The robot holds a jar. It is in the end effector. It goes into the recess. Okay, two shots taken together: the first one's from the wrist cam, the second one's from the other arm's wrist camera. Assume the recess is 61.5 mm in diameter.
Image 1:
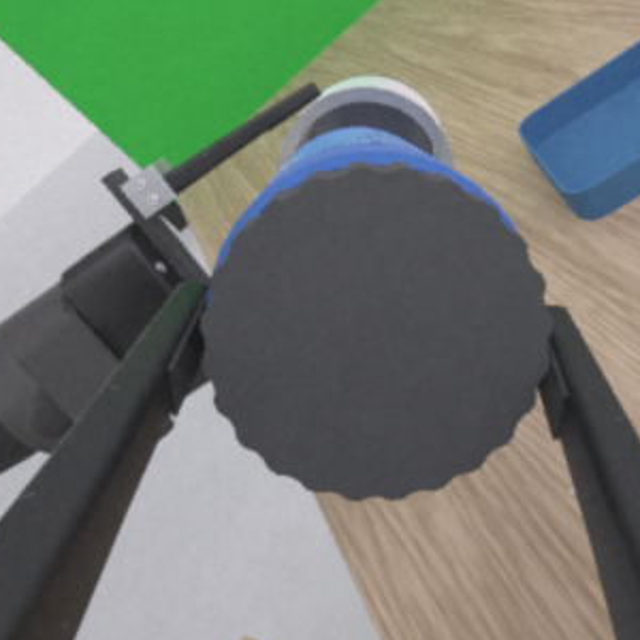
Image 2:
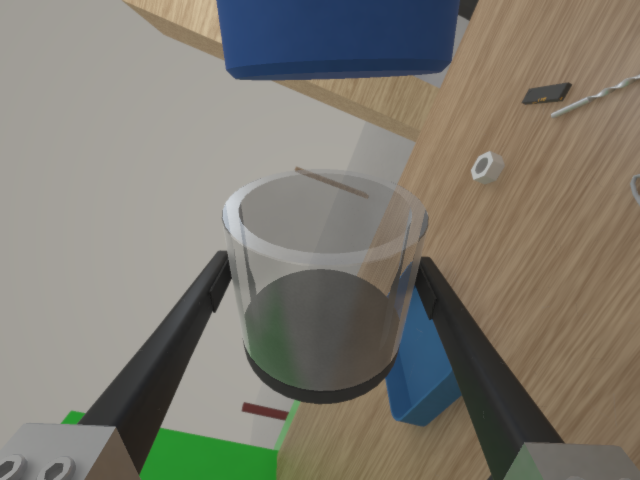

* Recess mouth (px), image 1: (365, 177)
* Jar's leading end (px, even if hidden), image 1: (357, 213)
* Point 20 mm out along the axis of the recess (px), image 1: (363, 189)
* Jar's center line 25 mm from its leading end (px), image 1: (359, 226)
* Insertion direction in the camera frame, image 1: [0.01, -0.33, 0.94]
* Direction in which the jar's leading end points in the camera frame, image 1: [-0.06, -0.22, 0.97]
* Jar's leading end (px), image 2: (336, 76)
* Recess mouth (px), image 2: (325, 204)
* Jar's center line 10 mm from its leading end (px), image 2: (336, 34)
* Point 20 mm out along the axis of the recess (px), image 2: (326, 149)
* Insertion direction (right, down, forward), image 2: [-0.02, 0.84, 0.55]
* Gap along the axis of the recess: 41.7 mm
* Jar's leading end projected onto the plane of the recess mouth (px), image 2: (330, 208)
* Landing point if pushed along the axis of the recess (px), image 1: (362, 186)

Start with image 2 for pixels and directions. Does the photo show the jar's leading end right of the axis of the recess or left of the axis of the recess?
Right

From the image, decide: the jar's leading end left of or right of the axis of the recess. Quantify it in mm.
2.1 mm right

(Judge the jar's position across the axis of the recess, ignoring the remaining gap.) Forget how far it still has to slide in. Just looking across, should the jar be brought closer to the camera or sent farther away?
farther away

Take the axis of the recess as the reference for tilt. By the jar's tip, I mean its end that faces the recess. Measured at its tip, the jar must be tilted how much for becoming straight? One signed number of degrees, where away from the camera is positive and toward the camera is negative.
+7°

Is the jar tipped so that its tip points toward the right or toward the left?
Its tip points toward the right.

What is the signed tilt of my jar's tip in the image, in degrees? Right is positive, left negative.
3°
